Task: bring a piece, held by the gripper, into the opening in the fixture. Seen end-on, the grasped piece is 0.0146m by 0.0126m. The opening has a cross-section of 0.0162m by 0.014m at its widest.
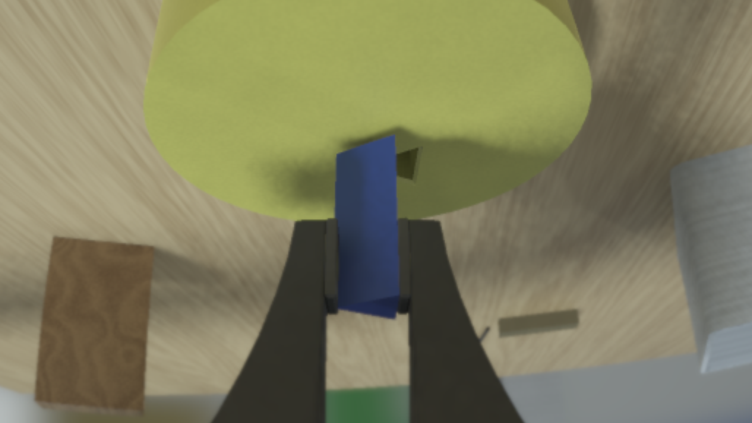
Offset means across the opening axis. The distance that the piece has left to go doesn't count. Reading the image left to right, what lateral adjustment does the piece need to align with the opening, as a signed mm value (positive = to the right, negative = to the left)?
+4.7 mm
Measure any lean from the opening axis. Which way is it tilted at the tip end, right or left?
right
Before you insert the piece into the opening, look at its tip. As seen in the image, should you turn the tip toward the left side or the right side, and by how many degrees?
The left side, 3 degrees
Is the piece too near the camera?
Yes
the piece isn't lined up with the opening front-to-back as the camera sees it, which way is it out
forward, toward the camera
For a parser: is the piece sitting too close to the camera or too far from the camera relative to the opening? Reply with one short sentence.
It is too close to the camera.
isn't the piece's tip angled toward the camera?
no
